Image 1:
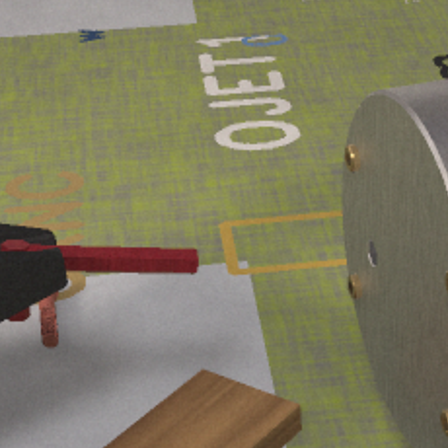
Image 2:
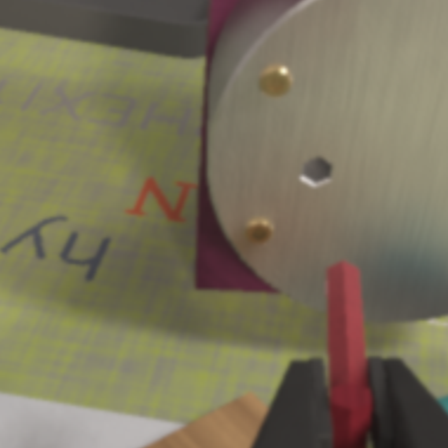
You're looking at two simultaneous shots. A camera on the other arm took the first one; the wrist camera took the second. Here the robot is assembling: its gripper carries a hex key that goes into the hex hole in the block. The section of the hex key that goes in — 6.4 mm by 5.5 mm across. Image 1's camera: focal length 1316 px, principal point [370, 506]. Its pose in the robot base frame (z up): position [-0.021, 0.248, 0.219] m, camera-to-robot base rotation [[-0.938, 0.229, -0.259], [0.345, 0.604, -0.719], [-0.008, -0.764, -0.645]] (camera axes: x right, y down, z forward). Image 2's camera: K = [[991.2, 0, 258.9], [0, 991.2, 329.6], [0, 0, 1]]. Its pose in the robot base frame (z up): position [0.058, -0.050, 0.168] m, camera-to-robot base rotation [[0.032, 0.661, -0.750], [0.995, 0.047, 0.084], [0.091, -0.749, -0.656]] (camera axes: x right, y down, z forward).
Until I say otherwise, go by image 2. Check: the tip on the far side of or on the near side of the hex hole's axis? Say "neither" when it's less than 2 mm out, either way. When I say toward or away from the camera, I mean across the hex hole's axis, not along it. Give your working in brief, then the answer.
Image 2: tip at [342, 275], hex hole at [317, 171]
Image 1: tip at [196, 261], hex hole at [371, 253]
Let g be the gap along the axis, d the offset away from image 2's camera, and s the offset to the right in image 2
s ≈ 1.9 mm
In image 2 it looks 18.2 mm out along the axis: 0.54 g + 0.84 d - 0.01 s = 18.2
In image 1 it looks 40.8 mm out along the axis: 0.95 g + 0.08 d - 0.29 s = 40.8
Solving: g = 44.1 mm, d = -6.7 mm
Answer: near side

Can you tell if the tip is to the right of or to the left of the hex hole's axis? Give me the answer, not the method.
right

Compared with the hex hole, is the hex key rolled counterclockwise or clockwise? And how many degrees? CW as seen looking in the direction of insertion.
counterclockwise, 5 deg

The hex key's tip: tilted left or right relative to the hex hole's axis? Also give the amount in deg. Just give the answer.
right, 3 deg

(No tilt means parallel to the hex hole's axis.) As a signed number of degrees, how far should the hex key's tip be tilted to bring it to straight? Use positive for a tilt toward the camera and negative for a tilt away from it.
+11°
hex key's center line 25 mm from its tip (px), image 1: [88, 259]
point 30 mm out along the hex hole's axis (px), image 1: [255, 275]
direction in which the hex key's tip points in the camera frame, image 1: [0.95, -0.03, 0.30]
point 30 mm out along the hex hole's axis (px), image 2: [329, 258]
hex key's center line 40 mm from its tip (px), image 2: [348, 410]
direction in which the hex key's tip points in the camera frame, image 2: [0.05, -0.51, 0.86]
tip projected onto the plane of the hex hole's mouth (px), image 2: [322, 143]
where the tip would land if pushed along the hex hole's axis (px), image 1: [371, 228]

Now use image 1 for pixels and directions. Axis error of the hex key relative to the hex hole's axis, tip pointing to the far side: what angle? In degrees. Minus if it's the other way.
0

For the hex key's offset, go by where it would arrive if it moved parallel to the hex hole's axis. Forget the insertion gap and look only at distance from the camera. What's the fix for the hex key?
Move it away from the camera.

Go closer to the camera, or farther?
Farther.
